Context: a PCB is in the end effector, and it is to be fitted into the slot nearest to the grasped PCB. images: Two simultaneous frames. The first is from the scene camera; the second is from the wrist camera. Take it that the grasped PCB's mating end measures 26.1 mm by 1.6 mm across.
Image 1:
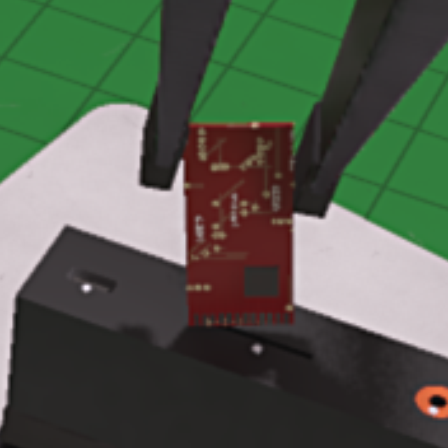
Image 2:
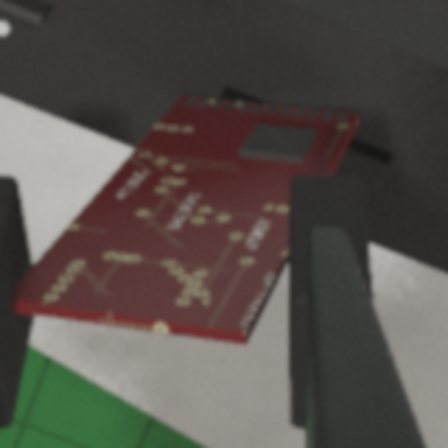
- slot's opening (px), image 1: [262, 339]
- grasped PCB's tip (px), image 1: [241, 323]
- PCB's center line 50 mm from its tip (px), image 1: [238, 160]
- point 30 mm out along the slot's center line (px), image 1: [277, 248]
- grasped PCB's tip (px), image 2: [268, 109]
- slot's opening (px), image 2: [307, 125]
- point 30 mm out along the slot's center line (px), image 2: [285, 227]
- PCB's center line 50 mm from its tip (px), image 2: [155, 273]
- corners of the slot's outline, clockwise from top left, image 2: [225, 85], [394, 153], [388, 165], [220, 96]
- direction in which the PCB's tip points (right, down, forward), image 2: [0.24, -0.46, 0.86]
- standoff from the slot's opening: 1.8 mm
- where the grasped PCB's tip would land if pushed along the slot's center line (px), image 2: [270, 103]
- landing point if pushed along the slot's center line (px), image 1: [240, 329]

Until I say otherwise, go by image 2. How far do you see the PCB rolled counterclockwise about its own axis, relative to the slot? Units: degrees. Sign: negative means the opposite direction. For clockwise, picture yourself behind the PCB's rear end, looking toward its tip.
21

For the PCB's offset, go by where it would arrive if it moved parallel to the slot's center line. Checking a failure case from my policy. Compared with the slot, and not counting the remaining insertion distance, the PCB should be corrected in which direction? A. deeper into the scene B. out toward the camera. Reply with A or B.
A

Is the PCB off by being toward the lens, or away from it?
Toward the lens, 1.9 mm.

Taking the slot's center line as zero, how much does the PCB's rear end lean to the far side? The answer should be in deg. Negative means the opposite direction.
-1
